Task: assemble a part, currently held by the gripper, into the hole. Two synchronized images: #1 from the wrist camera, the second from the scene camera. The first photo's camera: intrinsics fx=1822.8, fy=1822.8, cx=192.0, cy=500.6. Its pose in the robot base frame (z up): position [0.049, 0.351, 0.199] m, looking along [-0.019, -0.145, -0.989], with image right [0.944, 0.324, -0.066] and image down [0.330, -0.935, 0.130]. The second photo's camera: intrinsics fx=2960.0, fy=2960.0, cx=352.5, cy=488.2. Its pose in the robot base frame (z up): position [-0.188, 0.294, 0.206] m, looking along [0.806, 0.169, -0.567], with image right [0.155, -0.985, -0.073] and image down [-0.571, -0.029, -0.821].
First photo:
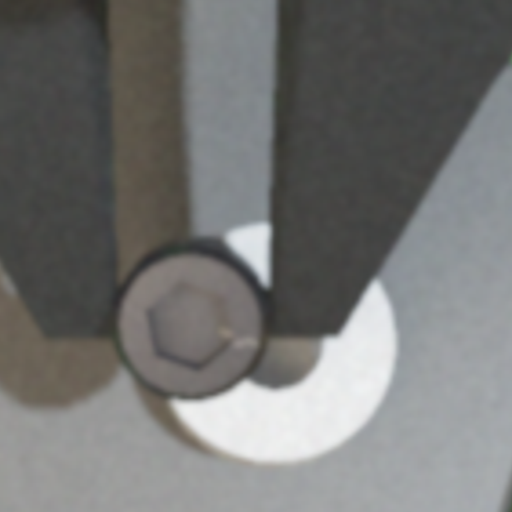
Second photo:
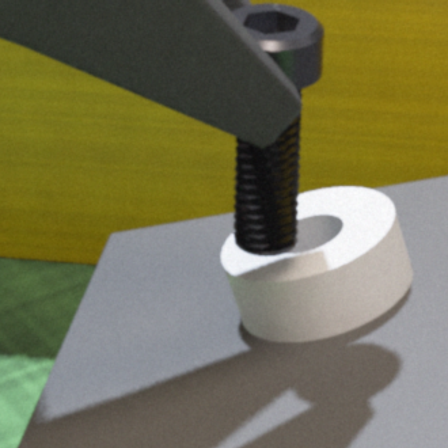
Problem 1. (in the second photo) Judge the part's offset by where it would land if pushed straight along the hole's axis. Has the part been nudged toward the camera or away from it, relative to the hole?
Toward it
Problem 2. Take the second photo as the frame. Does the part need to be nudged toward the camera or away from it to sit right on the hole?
Away from it
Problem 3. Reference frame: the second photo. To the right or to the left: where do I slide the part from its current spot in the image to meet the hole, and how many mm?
To the right, 4 mm
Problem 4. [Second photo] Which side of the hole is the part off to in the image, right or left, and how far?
Left, 4 mm
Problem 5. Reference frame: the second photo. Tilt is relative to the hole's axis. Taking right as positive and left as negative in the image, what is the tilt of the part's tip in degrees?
-18°
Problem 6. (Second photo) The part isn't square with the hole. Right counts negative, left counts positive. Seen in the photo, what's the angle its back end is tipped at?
-18°
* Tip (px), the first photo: [206, 278]
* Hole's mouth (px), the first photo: [275, 341]
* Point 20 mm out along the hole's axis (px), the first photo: [290, 293]
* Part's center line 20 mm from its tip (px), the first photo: [191, 321]
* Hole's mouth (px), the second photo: [307, 233]
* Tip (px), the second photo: [265, 242]
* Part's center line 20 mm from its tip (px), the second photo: [270, 40]
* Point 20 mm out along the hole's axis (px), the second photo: [246, 43]
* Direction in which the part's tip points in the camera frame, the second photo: [-0.04, 0.84, 0.54]
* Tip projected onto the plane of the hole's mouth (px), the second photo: [274, 269]
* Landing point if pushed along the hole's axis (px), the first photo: [206, 285]
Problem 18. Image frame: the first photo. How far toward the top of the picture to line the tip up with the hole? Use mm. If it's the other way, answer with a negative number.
-4
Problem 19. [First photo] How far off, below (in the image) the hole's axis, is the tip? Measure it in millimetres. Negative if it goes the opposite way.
-4
